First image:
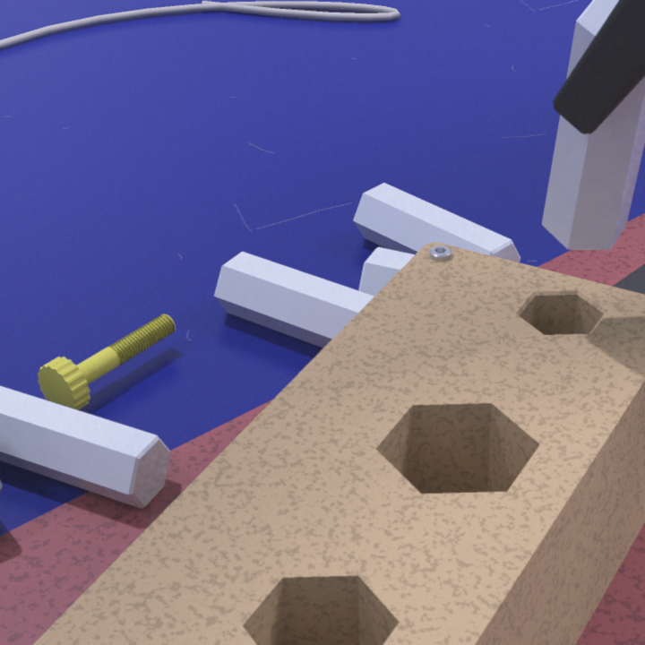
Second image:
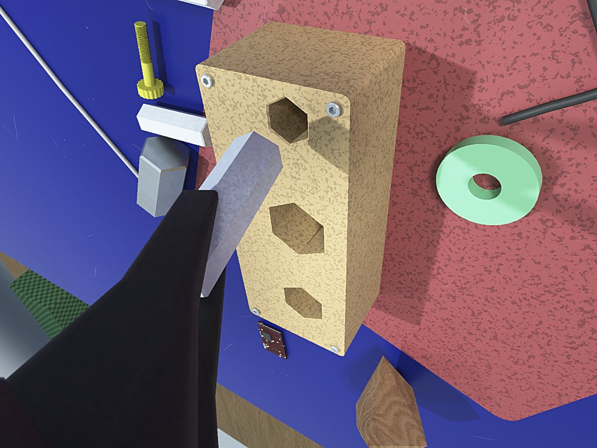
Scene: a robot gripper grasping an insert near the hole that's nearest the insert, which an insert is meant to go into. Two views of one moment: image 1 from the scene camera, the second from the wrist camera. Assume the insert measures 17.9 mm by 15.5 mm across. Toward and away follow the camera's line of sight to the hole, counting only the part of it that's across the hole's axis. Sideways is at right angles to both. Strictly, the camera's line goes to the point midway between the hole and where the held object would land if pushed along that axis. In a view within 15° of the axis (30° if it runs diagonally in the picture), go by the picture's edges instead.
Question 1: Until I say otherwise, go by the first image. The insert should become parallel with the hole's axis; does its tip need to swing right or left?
Right
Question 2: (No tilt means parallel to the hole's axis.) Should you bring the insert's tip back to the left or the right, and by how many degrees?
The right, 4.8°
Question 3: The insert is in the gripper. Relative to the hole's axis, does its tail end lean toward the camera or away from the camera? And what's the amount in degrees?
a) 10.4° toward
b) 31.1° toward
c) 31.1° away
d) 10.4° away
a
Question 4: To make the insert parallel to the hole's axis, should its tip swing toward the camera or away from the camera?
Toward
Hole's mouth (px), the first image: [561, 312]
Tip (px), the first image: [583, 227]
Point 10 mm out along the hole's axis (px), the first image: [564, 273]
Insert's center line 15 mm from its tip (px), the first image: [594, 171]
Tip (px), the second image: [260, 151]
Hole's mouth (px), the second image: [287, 122]
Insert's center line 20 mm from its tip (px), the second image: [231, 195]
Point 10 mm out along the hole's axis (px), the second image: [272, 135]
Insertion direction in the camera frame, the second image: [0.51, -0.61, 0.61]
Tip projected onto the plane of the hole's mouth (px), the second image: [294, 120]
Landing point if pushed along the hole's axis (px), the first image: [576, 312]
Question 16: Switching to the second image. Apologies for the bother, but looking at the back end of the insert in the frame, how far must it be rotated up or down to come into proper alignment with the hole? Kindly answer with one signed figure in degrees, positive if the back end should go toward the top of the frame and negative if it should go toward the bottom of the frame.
+11.5°
